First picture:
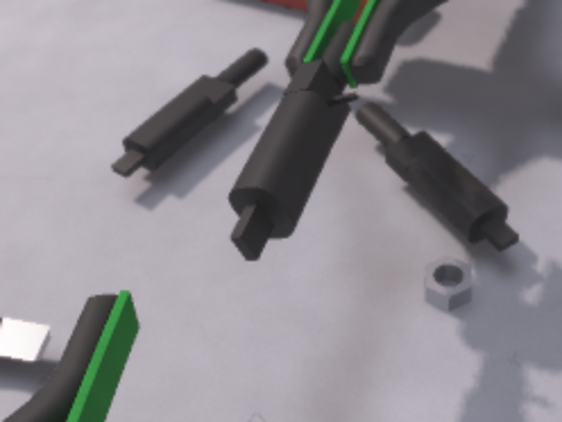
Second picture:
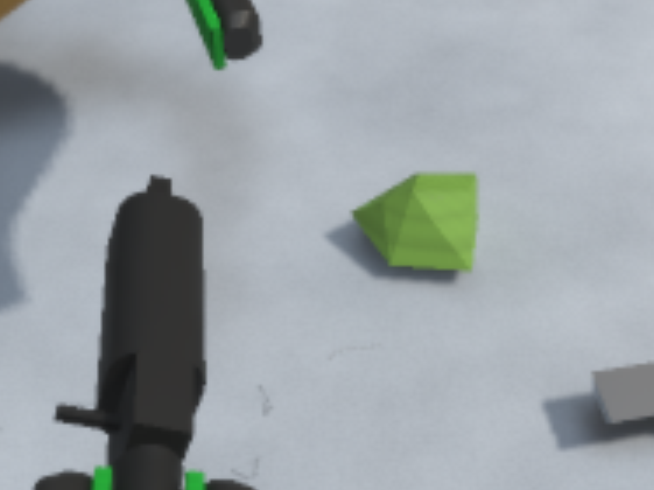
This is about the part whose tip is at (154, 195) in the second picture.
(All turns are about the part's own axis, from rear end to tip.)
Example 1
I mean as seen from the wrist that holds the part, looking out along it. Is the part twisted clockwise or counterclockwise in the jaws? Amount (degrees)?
clockwise, 12 degrees

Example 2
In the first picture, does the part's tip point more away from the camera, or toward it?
toward
